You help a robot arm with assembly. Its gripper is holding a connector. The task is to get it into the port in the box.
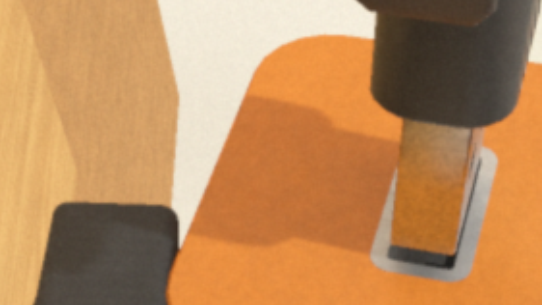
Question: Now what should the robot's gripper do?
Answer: It's lined up and straight, so push it straight in.
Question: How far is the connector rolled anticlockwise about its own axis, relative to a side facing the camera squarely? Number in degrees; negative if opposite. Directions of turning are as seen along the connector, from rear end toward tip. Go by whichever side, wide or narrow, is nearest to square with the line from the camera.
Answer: -5
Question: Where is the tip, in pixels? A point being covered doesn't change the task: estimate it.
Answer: (437, 194)
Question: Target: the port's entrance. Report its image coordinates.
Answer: (435, 206)
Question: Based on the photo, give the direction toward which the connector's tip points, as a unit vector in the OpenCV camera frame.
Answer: [0.04, 0.63, 0.78]
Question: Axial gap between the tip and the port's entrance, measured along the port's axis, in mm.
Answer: 1.1 mm
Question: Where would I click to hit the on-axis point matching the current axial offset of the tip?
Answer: (437, 194)
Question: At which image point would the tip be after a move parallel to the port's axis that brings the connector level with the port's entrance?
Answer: (435, 206)
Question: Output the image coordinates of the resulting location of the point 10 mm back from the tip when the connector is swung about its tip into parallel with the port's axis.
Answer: (452, 79)
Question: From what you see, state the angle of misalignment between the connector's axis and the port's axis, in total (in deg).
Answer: 0°
